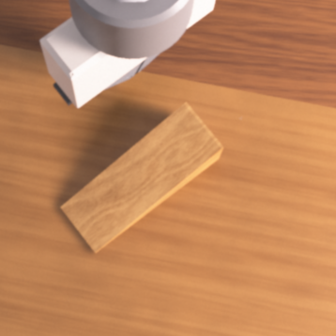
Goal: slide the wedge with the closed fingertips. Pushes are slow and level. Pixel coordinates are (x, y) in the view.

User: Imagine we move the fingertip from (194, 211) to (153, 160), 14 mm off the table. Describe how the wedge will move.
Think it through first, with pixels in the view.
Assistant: In the view, it goes mostly up.
The center of mass is at (157, 166).
The push's line passes through the center of mass.
Pushing up, through the center of mass, slides it with almost no turn.
Answer: It slides along with almost no turn.
